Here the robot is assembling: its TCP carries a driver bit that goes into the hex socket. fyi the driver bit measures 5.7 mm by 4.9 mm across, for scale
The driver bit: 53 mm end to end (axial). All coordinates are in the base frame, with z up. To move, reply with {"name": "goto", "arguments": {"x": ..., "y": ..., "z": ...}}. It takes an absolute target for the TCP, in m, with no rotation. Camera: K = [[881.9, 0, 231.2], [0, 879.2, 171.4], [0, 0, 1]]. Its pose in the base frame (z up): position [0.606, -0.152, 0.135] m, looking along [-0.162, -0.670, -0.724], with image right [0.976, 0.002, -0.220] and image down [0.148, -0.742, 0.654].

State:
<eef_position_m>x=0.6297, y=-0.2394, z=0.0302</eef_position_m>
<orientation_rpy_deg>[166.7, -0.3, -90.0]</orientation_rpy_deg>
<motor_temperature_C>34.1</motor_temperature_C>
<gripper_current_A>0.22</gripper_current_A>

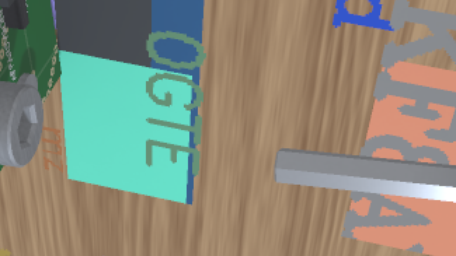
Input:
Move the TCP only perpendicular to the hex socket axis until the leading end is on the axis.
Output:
{"name": "goto", "arguments": {"x": 0.6297, "y": -0.2392, "z": 0.0302}}
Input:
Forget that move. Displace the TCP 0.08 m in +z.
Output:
{"name": "goto", "arguments": {"x": 0.6297, "y": -0.2394, "z": 0.1102}}
